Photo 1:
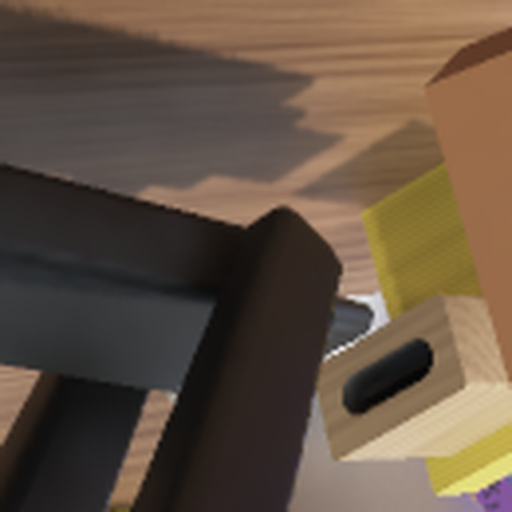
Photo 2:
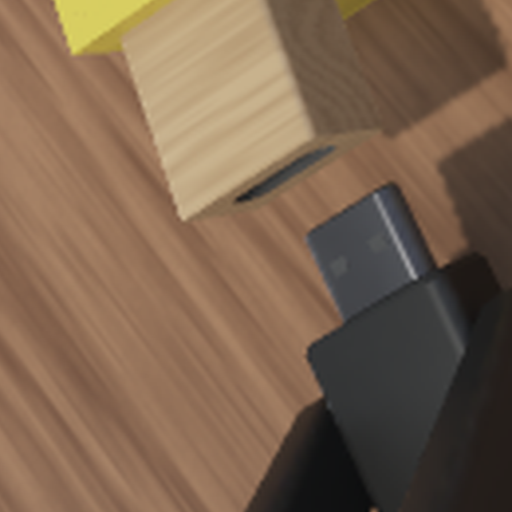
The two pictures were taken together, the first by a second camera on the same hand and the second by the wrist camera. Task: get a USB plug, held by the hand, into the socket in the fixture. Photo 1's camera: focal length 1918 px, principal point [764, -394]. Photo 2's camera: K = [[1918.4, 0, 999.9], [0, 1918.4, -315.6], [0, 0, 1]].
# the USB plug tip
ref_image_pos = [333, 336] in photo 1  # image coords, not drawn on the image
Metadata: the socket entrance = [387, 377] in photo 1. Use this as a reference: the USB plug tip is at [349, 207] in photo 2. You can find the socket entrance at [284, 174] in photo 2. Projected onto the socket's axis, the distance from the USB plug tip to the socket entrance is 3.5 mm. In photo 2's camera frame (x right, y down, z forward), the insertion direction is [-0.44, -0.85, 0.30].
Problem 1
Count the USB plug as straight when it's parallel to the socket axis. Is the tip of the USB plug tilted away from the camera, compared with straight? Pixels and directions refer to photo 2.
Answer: No

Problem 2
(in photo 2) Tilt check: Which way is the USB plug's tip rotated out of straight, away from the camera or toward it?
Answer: The tip is rotated 5° toward the camera.

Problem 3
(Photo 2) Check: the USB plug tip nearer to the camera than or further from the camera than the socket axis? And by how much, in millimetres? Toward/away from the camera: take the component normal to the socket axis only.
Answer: 1.9 mm further

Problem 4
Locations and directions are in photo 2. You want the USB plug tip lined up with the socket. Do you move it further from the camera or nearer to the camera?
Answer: nearer

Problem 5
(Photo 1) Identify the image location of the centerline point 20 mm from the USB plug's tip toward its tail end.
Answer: [129, 294]

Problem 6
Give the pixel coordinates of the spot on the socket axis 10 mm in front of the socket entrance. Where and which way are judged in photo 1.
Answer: [298, 376]

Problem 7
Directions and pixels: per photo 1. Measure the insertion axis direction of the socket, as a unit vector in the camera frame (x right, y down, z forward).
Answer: [0.47, 0.34, 0.82]

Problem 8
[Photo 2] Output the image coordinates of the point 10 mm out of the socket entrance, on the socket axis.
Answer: [333, 310]

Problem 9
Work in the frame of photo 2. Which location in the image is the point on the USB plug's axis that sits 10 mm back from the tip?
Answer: [411, 337]

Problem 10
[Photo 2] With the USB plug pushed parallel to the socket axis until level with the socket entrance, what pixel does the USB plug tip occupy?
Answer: [332, 161]

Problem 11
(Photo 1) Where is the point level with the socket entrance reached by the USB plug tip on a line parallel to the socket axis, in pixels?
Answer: [363, 338]

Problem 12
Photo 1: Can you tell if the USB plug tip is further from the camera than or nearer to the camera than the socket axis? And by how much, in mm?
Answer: 2.6 mm further

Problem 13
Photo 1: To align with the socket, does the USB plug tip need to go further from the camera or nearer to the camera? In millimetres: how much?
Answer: 2.6 mm nearer
